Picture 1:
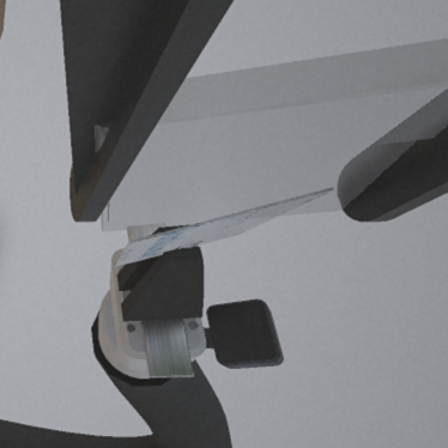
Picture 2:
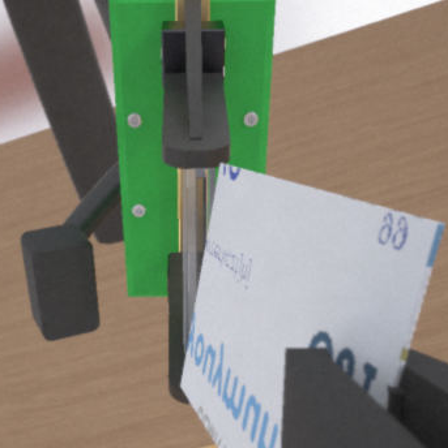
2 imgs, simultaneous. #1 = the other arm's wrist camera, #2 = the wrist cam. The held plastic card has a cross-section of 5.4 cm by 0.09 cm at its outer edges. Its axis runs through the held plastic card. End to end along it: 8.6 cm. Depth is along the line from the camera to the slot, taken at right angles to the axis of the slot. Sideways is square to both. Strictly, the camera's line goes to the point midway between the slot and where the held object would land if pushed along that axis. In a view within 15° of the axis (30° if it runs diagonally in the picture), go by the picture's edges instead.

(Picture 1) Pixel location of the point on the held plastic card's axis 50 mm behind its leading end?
x=190, y=240
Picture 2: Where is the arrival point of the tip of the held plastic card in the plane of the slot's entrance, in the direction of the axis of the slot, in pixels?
x=200, y=276
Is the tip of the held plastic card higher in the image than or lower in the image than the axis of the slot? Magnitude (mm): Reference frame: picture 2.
Higher, 4 mm
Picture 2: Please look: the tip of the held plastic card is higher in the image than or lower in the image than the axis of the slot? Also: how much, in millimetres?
Higher, 4 mm
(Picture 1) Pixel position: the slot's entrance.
x=213, y=211
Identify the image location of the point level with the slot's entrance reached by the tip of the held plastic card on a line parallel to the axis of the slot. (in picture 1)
x=231, y=210
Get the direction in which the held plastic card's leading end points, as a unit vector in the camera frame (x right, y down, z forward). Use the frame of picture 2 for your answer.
[-0.23, -0.35, 0.91]
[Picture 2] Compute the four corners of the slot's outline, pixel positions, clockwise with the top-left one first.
x=196, y=178, x=206, y=178, x=205, y=396, x=197, y=396
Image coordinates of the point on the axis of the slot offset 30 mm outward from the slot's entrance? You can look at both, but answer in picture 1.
x=194, y=249
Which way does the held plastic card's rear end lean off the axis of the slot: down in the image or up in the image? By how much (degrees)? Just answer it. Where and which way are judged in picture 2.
0 deg
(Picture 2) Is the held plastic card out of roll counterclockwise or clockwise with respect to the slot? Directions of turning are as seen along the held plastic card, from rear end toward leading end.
Clockwise
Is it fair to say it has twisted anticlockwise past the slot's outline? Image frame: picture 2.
No
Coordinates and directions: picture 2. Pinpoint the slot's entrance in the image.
x=201, y=294
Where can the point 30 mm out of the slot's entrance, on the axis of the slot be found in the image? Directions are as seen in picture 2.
x=204, y=332
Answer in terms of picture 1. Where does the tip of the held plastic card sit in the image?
x=228, y=216
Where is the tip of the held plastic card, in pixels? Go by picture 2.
x=200, y=280
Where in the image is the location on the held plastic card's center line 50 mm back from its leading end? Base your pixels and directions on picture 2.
x=275, y=348
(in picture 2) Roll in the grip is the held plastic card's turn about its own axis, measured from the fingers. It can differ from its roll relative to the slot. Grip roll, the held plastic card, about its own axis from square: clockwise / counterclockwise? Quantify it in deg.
Clockwise, 10 deg
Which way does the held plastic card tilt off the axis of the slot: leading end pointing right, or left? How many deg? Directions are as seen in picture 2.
Left, 14 deg
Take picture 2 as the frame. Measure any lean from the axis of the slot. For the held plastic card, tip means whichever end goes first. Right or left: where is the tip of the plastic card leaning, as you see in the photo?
left
